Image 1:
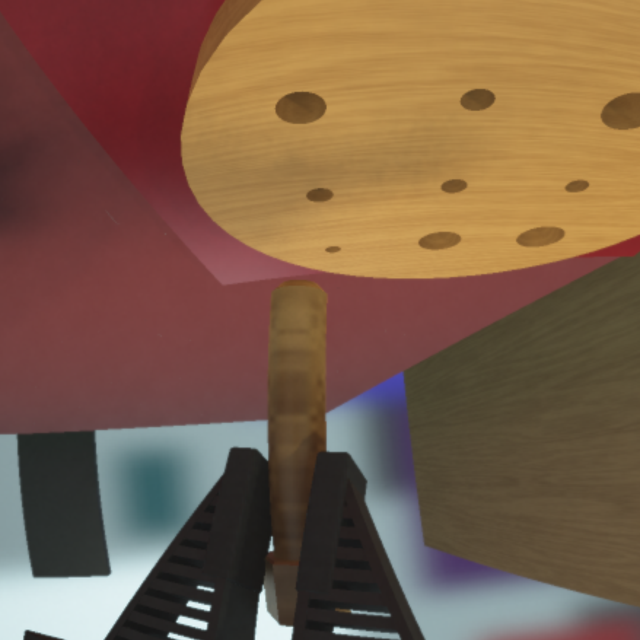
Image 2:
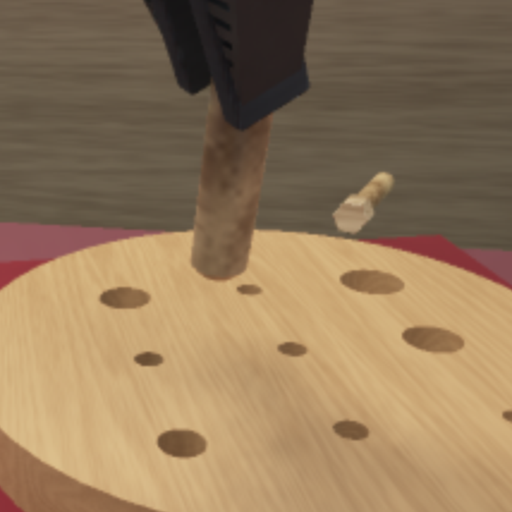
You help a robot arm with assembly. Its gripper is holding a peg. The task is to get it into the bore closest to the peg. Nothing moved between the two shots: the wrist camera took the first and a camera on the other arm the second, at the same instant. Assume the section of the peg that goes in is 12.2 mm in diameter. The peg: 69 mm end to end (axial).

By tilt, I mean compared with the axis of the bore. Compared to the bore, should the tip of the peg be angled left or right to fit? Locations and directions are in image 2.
Right.
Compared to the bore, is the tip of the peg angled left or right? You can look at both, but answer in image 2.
Left.
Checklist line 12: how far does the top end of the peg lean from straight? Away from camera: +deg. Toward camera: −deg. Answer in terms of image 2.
-4°
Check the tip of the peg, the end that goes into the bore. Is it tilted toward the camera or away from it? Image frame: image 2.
Away from it
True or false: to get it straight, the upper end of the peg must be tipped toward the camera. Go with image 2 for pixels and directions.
False
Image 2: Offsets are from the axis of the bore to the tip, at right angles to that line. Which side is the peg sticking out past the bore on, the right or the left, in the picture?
right
